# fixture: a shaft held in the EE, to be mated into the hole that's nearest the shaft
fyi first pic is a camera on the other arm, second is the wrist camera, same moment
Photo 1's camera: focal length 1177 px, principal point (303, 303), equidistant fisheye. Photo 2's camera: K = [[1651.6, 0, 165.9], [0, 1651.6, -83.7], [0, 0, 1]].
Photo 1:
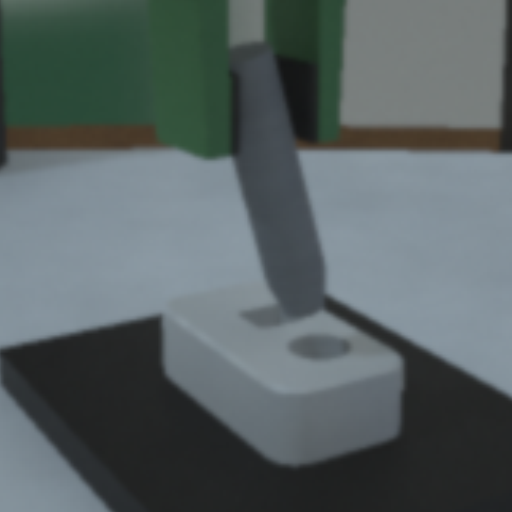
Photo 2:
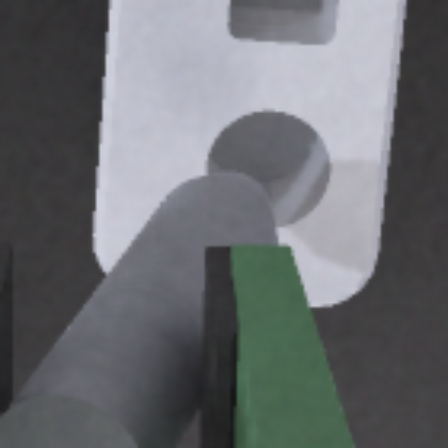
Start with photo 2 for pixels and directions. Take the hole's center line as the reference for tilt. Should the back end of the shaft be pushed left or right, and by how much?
Right, 15°
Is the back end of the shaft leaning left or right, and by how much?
Left, 15°
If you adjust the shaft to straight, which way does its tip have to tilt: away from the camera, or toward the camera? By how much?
Toward the camera, 4 degrees
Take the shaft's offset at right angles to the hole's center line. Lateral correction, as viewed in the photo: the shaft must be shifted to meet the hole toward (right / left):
Right
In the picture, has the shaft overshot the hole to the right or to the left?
It has overshot to the left.
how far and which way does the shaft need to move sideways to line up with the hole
5.2 mm right
